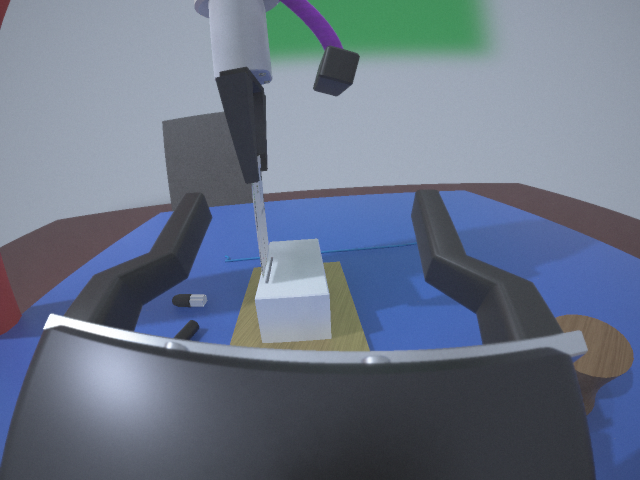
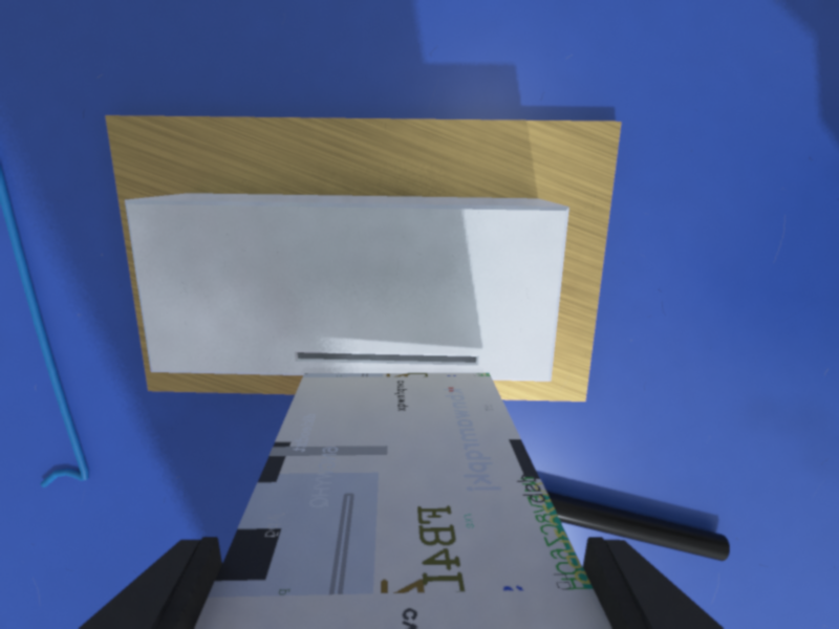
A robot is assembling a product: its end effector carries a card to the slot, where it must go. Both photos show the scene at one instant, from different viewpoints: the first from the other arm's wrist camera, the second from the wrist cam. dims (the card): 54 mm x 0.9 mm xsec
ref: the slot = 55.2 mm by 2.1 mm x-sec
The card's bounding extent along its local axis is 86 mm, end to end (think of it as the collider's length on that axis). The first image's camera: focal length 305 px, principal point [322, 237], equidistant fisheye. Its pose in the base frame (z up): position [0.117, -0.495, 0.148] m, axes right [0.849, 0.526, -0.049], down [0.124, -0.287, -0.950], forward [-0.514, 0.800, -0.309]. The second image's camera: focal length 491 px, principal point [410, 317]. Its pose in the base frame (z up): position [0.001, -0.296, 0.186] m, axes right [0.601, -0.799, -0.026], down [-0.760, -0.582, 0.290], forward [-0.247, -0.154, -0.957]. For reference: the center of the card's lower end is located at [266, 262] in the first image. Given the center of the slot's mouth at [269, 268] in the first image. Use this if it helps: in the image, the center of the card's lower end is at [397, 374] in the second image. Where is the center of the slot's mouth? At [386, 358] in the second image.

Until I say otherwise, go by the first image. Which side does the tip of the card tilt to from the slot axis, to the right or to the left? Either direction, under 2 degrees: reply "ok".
ok
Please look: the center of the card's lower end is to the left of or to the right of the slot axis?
Left
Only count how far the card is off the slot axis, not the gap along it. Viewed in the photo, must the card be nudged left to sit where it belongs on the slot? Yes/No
No
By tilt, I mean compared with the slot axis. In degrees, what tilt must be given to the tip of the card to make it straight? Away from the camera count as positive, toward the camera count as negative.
-4°
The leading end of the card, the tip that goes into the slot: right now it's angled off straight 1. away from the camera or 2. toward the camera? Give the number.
1
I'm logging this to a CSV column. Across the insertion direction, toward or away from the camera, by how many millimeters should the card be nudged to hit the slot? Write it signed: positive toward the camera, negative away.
-3.5
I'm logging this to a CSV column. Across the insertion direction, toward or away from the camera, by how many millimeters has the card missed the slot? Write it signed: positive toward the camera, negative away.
3.5
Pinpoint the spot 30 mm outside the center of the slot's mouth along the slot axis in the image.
[265, 235]
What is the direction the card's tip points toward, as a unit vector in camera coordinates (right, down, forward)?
[0.04, 0.93, 0.37]
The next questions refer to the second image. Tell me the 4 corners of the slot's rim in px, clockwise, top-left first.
[297, 353], [475, 357], [475, 363], [298, 359]
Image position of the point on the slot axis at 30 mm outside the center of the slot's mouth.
[377, 402]
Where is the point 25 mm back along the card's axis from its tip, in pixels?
[398, 414]
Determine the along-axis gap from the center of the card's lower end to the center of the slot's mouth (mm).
7.7
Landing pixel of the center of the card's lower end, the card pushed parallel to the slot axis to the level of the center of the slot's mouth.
[398, 364]
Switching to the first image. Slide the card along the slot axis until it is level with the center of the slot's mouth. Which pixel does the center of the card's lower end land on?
[267, 270]
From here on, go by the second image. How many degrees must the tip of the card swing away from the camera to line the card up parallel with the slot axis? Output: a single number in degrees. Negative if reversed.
-1
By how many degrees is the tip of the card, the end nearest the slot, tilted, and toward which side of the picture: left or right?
3° to the left
